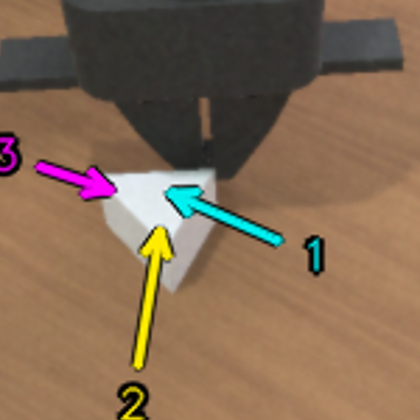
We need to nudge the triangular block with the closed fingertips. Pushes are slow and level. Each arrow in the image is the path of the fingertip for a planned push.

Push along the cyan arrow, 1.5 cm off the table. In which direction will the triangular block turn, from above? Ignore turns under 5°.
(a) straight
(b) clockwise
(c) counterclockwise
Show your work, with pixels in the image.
The push goes from [277, 240] to [172, 193].
In the image, it goes mostly left.
The center of mass is at [162, 221].
The push's line passes above the center of mass.
Pushing left, above the center of mass, turns it counterclockwise.
Answer: c
